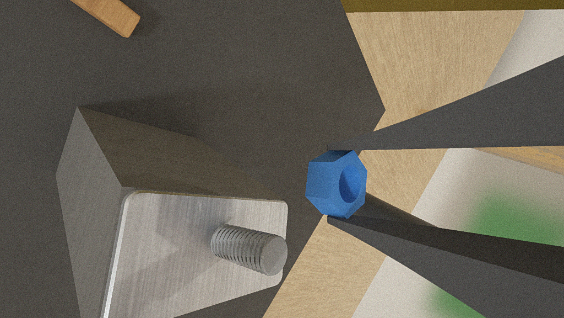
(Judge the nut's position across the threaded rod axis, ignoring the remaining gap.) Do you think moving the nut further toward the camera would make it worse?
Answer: No
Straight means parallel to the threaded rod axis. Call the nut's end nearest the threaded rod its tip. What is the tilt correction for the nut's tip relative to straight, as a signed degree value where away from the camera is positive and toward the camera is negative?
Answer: -8°
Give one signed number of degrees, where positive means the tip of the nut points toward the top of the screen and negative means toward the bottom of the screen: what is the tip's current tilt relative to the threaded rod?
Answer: 4
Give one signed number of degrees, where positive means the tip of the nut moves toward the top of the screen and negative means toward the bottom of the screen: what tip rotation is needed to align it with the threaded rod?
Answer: -4
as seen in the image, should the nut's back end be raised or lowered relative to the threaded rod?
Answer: it should be raised.
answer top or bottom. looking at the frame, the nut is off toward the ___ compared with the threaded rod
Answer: top
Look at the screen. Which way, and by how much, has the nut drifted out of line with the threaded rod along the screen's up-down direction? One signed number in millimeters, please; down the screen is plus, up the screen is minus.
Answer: -34 mm
